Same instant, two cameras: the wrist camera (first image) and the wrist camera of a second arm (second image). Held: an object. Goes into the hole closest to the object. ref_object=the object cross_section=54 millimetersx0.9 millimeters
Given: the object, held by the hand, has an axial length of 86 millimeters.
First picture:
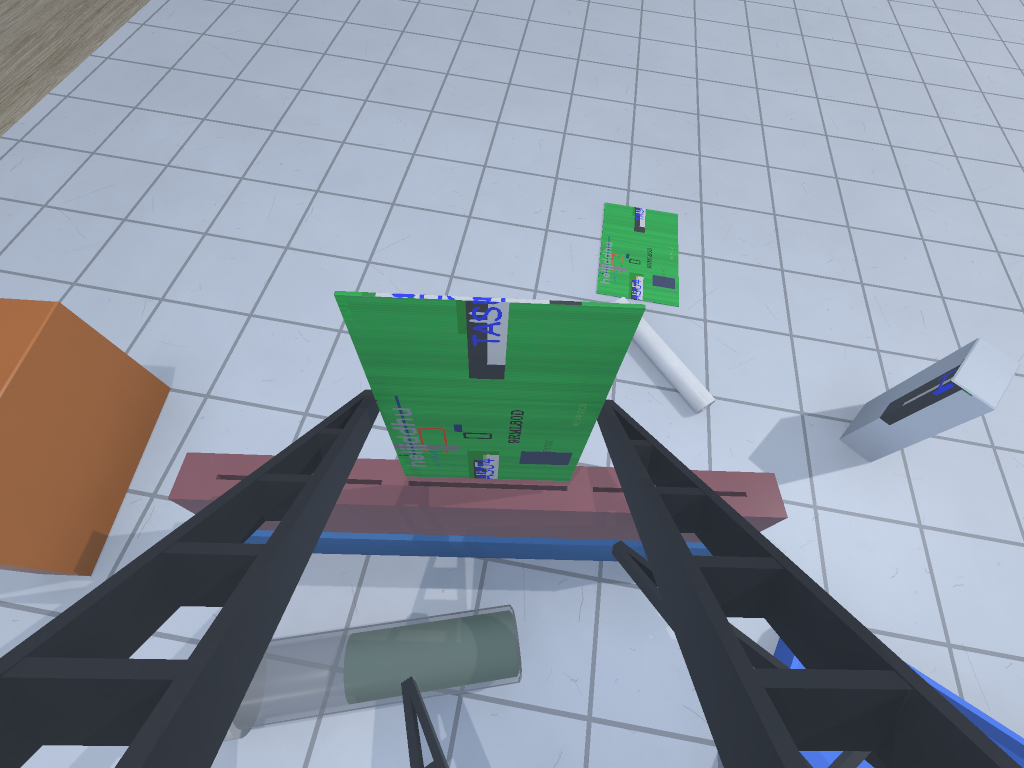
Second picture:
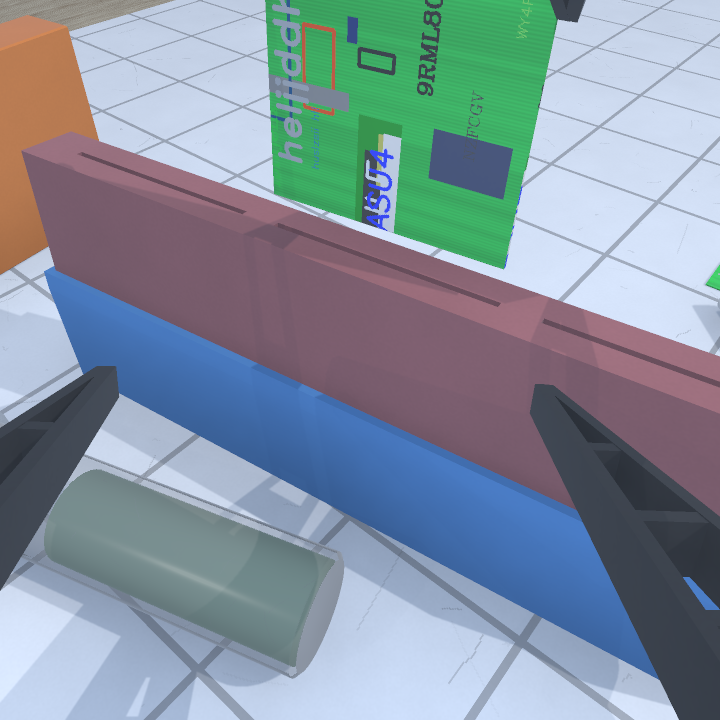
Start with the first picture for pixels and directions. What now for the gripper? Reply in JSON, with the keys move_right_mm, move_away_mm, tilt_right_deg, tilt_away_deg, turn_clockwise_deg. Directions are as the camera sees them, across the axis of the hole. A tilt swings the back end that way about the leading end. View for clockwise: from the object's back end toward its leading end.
{"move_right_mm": 0.2, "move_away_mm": 0.0, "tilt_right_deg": 1, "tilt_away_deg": 0, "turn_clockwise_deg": 0}
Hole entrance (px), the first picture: (488, 485)
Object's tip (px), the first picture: (488, 477)
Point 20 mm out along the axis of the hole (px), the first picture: (489, 463)
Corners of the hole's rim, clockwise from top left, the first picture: (410, 481), (565, 486), (565, 490), (409, 485)
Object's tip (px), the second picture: (381, 228)
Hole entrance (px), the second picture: (379, 261)
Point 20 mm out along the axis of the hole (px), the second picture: (386, 173)
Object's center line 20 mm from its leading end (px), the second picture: (388, 133)
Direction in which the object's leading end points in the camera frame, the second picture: [-0.04, 0.76, 0.64]
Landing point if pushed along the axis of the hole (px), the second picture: (379, 261)
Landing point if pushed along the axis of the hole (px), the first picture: (487, 486)
